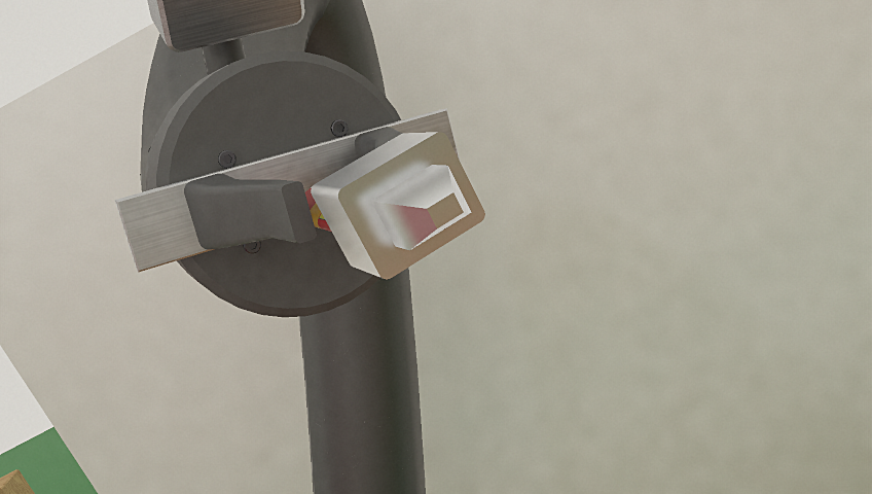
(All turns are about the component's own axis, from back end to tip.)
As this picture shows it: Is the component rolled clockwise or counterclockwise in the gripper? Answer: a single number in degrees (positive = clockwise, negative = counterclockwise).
-13.6
